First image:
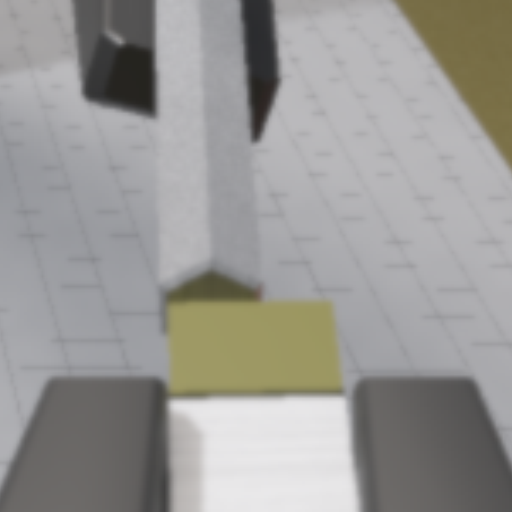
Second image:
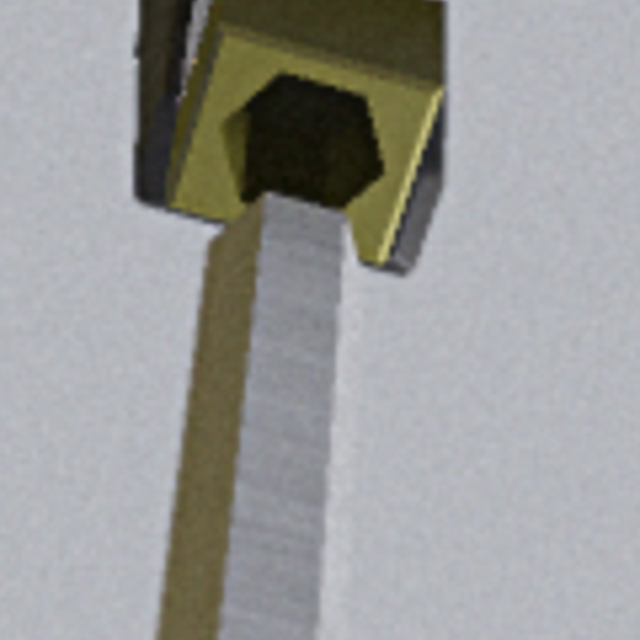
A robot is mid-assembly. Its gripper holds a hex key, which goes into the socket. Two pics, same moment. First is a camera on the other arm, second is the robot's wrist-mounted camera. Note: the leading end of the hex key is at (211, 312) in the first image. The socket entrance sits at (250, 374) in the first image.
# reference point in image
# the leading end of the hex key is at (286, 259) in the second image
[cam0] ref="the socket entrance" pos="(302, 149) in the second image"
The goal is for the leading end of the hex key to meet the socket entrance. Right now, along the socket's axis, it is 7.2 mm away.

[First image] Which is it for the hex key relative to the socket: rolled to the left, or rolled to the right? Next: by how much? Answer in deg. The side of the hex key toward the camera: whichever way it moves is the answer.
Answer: 0°

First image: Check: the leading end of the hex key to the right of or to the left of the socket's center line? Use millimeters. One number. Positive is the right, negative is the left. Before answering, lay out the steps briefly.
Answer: Tip at (211, 312), socket at (250, 374)
Gap along the axis ≈ 7.2 mm
Pushed straight in, it lands at (213, 372)
Its miss has a component of 36.3 px to the left
Scale that way ≈ 16.0 px/mm
Offset = 36.3 / 16.0 = 2.3 mm
So: -2.3

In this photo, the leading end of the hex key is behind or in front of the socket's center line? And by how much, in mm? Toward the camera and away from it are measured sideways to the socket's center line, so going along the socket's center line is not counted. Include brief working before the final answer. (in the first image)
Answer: The first image: tip at (211, 312), socket at (250, 374)
The second image: tip at (286, 259), socket at (302, 149)
Let g be the gap along the axis, d the offset away from the first image's camera, and s the offset to the right in the first image
s ≈ -2.3 mm
In the first image it looks 4.2 mm out along the axis: 0.55 g - 0.83 d - 0.01 s = 4.2
In the second image it looks -0.3 mm across the axis (right is positive): -0.97 d + 0.24 s = -0.3
Solving: g = 7.2 mm, d = -0.3 mm
So: 0.3 mm in front

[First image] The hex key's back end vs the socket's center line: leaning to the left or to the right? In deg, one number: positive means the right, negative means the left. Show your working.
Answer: Tip at (211, 312)
30 mm back along its center line: (201, 101)
If it were straight, that would be at (202, 100)
The difference has a component of 0.6 px to the left
At about 13.3 px/mm, that's 0.6 / 13.3 = 0.0 mm
Its back end leans asin(0.0 / 30) = 0° that way
So: 0
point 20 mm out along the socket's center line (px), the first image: (240, 215)
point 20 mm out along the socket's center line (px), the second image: (285, 350)
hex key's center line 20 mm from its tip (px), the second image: (266, 477)
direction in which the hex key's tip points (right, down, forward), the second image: [0.03, -0.55, 0.83]
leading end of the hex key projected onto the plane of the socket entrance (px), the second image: (292, 191)
